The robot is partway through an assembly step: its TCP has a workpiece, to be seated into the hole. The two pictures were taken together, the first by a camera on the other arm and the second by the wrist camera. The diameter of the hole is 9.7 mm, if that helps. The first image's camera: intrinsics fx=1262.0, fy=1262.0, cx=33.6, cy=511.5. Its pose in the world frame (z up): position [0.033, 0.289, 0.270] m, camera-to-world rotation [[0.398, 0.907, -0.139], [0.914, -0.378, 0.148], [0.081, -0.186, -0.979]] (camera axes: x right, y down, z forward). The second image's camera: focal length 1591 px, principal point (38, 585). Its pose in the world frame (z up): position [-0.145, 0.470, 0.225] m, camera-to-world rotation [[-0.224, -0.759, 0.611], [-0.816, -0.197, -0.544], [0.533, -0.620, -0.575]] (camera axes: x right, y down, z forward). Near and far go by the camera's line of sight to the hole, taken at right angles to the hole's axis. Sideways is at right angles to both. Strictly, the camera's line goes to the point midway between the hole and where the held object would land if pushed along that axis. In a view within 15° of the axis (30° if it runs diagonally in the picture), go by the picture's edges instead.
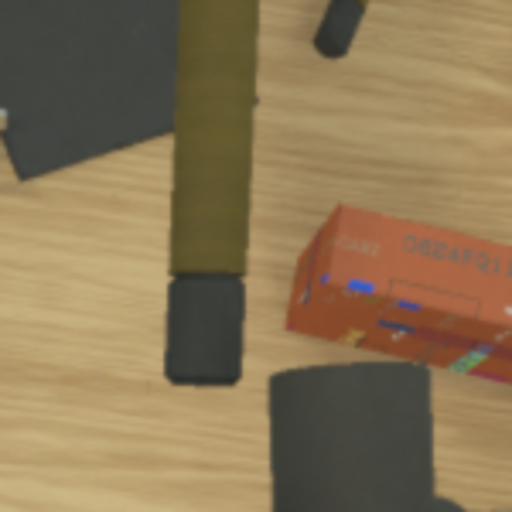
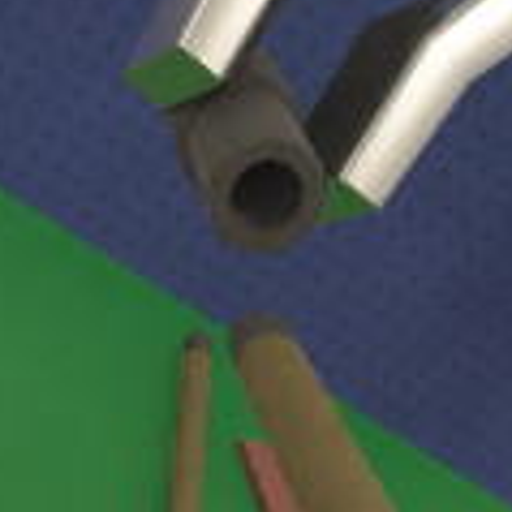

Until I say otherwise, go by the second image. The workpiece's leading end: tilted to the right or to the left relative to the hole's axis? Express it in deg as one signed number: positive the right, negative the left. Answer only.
-3

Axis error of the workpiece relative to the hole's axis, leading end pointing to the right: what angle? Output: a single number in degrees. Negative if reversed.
-3

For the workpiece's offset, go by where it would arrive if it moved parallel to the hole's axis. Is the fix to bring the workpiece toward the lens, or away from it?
Toward the lens, 18 mm.

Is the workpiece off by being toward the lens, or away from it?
Away from the lens, 18 mm.

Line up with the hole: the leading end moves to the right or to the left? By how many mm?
8 mm right

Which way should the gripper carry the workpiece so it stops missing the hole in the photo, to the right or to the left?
It should carry it to the right.

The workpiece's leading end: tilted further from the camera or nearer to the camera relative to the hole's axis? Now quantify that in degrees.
6° further
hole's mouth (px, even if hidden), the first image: (348, 371)
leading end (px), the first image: (202, 386)
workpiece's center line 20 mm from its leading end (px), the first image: (210, 204)
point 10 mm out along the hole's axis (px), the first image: (344, 270)
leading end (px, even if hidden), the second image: (258, 340)
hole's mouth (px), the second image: (267, 196)
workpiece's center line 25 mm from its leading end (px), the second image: (287, 397)
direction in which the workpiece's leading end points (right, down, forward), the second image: [-0.02, -0.42, 0.91]
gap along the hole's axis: 1 mm
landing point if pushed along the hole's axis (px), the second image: (257, 338)
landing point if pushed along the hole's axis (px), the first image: (202, 390)
